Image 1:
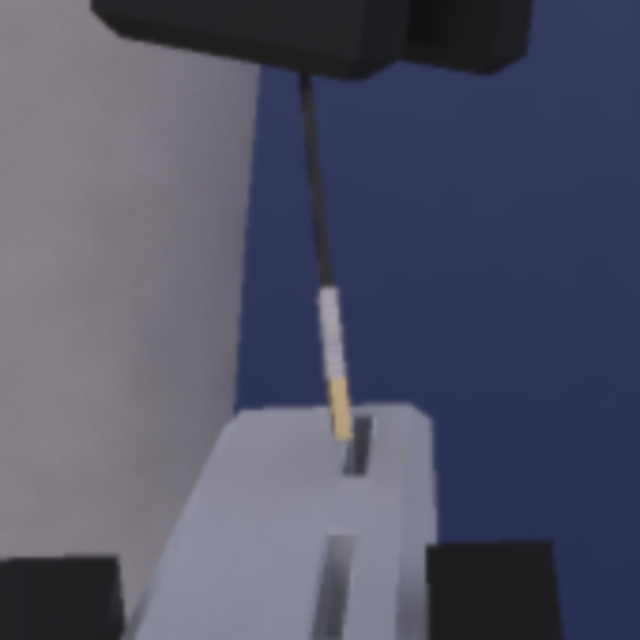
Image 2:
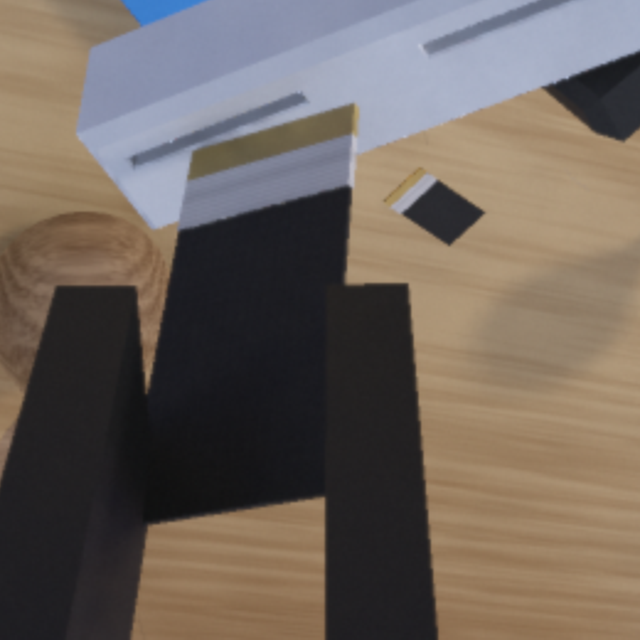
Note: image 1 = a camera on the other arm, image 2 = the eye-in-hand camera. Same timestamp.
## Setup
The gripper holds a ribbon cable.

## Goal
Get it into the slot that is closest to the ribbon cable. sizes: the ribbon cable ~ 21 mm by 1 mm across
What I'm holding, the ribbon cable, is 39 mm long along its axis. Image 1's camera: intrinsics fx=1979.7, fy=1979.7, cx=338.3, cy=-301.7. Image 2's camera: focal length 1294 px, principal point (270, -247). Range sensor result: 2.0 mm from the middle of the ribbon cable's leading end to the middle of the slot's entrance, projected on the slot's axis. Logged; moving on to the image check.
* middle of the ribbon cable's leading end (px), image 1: (341, 434)
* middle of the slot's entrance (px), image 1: (358, 441)
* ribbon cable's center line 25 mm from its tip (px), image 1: (305, 92)
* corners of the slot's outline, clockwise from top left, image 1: (353, 412), (373, 411), (364, 475), (340, 476)
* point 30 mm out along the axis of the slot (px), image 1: (340, 44)
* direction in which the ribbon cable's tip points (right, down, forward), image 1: [0.11, 0.94, -0.32]
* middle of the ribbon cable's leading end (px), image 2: (273, 130)
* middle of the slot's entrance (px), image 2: (216, 131)
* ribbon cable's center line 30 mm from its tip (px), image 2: (236, 404)
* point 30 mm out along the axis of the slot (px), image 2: (205, 375)
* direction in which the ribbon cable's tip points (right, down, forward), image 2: [0.11, -0.60, 0.79]
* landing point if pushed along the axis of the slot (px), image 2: (273, 116)
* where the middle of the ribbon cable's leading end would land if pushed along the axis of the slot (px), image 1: (342, 462)

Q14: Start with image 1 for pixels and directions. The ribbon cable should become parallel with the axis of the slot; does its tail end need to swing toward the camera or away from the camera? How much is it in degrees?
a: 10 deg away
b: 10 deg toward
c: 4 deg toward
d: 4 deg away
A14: b

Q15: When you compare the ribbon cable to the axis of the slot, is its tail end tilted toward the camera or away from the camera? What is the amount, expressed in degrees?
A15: away, 10 deg

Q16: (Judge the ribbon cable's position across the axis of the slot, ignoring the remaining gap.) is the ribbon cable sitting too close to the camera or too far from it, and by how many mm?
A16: too close to the camera, 6.6 mm

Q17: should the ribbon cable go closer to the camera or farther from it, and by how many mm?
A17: farther from the camera, 6.6 mm

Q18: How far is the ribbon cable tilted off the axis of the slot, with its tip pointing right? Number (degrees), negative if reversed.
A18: 4

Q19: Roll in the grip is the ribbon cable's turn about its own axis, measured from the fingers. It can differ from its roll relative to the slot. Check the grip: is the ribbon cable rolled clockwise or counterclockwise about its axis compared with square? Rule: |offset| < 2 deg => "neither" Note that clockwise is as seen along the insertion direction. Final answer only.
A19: counterclockwise

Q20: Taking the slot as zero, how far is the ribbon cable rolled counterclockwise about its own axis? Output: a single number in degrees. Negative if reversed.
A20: 5

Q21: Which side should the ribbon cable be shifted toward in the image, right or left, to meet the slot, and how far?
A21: Right, 1.3 mm

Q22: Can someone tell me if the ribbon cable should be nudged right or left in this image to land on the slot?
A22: It should be nudged right.

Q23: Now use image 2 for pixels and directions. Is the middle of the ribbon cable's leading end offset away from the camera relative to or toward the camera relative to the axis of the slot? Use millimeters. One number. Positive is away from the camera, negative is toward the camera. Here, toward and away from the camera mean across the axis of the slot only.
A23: -2.4

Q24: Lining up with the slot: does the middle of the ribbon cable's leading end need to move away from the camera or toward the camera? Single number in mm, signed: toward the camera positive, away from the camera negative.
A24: -2.4
